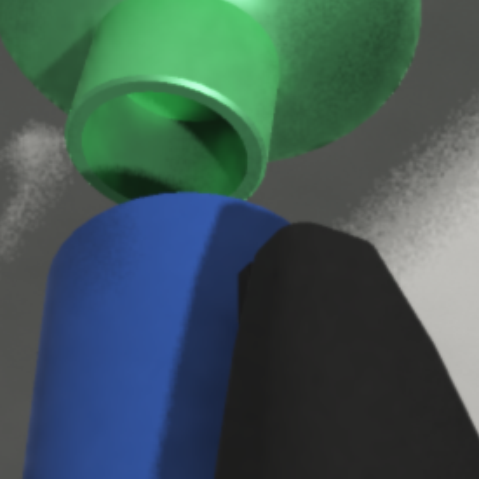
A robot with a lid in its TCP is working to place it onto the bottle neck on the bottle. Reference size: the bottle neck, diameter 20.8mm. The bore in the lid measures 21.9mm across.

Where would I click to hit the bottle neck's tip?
(164, 153)
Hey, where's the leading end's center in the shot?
(187, 290)
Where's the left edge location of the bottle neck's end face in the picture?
(68, 131)
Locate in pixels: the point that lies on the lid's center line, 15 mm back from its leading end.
(186, 446)
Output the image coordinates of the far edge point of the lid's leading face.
(168, 380)
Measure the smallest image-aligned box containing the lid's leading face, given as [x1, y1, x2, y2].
[47, 189, 327, 380]
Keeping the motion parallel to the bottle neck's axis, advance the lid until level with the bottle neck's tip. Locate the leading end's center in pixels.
(213, 150)
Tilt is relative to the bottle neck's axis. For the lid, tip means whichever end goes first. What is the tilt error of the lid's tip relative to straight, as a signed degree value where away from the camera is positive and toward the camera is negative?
+5°
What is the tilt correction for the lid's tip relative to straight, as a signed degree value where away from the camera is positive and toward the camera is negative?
-5°
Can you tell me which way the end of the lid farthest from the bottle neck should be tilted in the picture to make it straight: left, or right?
Left
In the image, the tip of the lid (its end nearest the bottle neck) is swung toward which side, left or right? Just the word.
left
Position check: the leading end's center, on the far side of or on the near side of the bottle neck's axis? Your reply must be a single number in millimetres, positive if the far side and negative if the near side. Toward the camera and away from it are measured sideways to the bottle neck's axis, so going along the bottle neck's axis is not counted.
-2
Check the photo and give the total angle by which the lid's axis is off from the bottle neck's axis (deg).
10 deg
